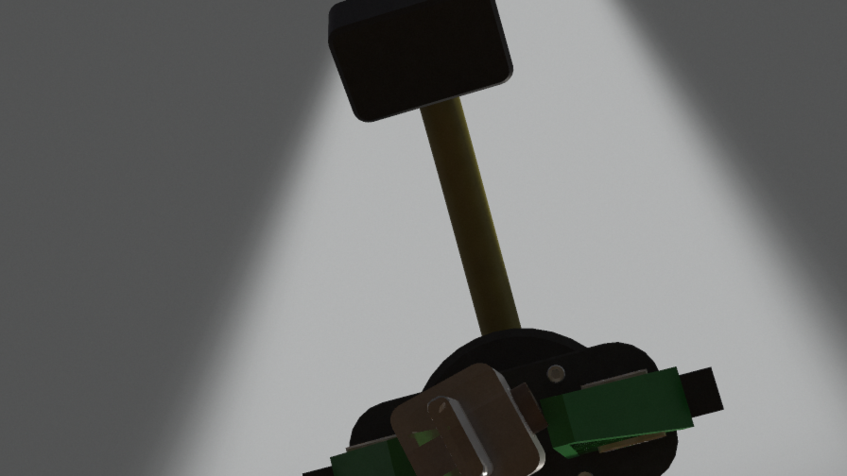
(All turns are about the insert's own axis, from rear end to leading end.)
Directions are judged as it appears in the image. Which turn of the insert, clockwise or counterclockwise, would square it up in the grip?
clockwise
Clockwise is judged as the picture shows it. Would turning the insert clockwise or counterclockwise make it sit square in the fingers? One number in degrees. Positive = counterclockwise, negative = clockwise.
-14
